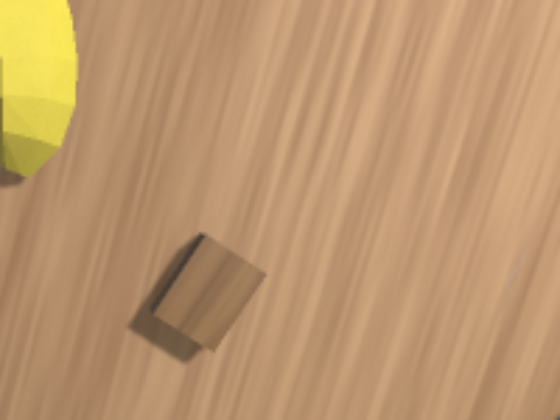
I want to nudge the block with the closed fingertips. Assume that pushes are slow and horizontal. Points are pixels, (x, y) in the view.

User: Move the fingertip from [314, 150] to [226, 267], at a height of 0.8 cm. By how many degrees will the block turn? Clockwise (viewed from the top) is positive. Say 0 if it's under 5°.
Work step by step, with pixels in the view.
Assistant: In the view, it goes mostly down.
The center of mass is at [206, 291].
The push's line passes through the center of mass.
Pushing down, through the center of mass, slides it with almost no turn.
Answer: 0
